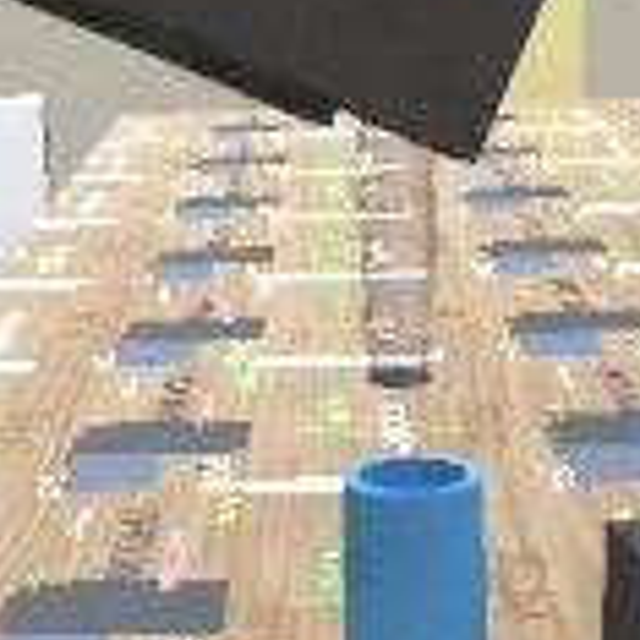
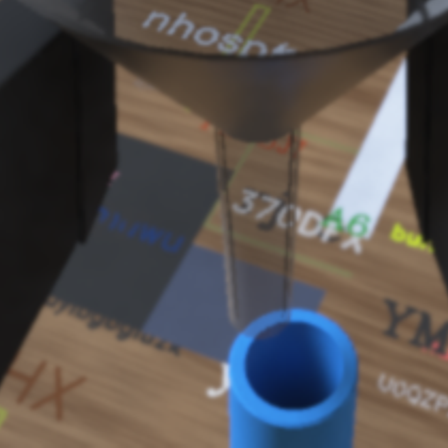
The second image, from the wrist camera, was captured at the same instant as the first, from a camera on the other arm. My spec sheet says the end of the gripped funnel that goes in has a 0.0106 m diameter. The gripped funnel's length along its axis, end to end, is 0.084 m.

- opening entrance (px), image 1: (412, 473)
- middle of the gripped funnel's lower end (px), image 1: (399, 379)
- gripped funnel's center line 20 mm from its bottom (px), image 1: (397, 229)
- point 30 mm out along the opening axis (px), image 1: (409, 246)
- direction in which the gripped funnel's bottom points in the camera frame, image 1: [0.04, 0.97, 0.23]
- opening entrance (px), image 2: (293, 364)
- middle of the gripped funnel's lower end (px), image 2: (260, 311)
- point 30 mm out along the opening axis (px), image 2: (297, 226)
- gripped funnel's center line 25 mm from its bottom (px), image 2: (258, 188)
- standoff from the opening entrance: 11.4 mm
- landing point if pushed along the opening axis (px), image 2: (260, 360)
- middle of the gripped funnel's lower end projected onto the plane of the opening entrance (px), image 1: (401, 463)
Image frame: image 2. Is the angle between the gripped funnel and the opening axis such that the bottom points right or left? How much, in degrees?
0°
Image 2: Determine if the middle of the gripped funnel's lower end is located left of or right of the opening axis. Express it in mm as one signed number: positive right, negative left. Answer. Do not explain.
-4.8
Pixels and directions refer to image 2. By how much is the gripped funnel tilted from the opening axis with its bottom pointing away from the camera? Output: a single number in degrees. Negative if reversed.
0
